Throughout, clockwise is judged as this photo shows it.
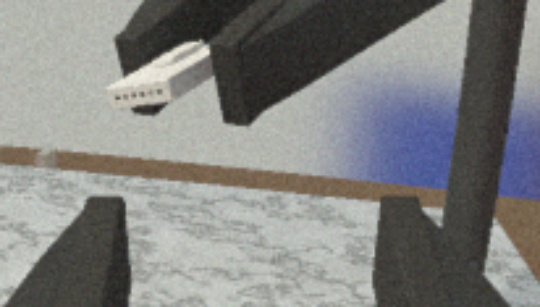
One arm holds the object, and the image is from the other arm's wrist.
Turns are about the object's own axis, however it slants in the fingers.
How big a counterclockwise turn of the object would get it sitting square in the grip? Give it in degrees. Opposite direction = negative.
-12

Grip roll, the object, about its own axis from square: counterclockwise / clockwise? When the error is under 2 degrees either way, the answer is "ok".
Counterclockwise
